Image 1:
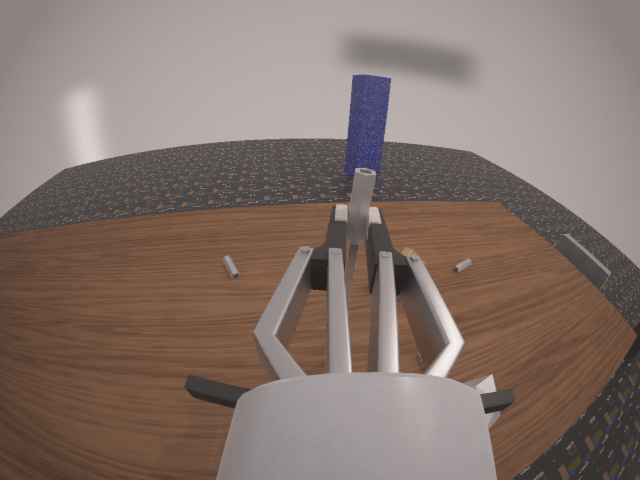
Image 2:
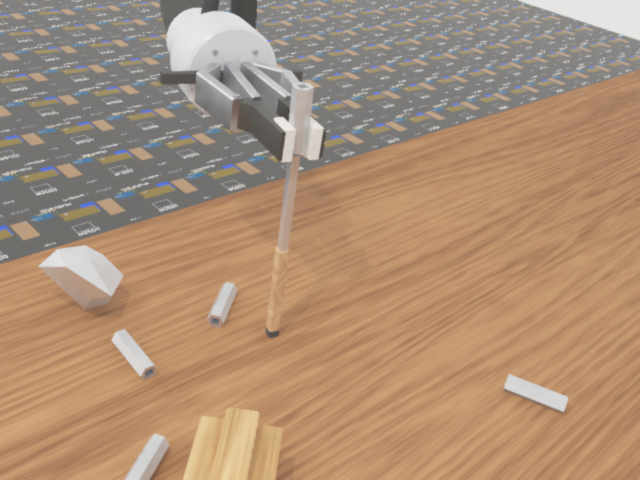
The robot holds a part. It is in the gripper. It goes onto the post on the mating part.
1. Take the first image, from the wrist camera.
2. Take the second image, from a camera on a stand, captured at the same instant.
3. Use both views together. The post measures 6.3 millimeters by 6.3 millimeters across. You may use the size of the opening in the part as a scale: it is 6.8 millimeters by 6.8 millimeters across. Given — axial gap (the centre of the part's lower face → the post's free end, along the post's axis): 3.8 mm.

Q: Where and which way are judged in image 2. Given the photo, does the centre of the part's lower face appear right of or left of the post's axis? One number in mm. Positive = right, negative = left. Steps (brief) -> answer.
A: Lower end at x=297, y=150, post at x=294, y=154
Gap along the axis ≈ 3.8 mm
Pushed straight on, it lands at x=296, y=155
Its miss has a component of 2.0 px right
Scale that way ≈ 1.45 px/mm
Offset = 2.0 / 1.45 = 1.4 mm
So: 1.4

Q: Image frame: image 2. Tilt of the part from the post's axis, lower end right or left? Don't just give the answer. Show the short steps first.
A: Lower end at x=297, y=150
30 mm back along its center line: x=300, y=109
If it were straight, that would be at x=302, y=109
The difference has a component of 1.5 px left
At about 1.51 px/mm, that's 1.5 / 1.51 = 1.0 mm
Its top leans asin(1.0 / 30) = 2° that way, so its lower end points right
So: Right
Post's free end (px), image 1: x=354, y=242
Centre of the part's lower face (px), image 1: x=353, y=236
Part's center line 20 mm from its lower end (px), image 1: x=358, y=210
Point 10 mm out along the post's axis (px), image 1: x=356, y=229
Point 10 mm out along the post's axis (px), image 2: x=296, y=140
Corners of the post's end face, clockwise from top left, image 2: x=288, y=152, x=296, y=151, x=300, y=155, x=292, y=156
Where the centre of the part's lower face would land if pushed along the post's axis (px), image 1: x=353, y=240

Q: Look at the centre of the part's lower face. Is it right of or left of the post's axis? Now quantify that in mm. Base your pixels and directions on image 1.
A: 0.8 mm left
